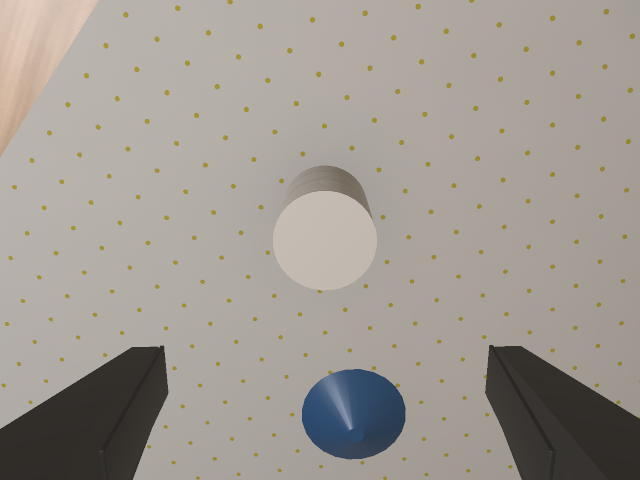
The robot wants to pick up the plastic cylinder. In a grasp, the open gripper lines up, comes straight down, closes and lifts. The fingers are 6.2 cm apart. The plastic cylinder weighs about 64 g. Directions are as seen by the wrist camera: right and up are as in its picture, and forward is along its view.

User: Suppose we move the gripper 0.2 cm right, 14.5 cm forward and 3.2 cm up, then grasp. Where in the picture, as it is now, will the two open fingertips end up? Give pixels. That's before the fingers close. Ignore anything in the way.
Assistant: (258, 224) and (398, 223)

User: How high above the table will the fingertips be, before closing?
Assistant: 2.2 cm

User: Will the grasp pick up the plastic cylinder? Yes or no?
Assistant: Yes

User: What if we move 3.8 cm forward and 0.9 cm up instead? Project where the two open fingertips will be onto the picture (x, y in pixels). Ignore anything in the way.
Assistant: (204, 303) and (445, 302)

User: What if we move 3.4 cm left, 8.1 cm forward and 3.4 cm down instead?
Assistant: (126, 418) and (313, 418)

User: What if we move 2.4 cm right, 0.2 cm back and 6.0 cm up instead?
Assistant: (290, 56) and (617, 54)

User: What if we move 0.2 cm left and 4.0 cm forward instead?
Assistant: (197, 335) and (433, 335)
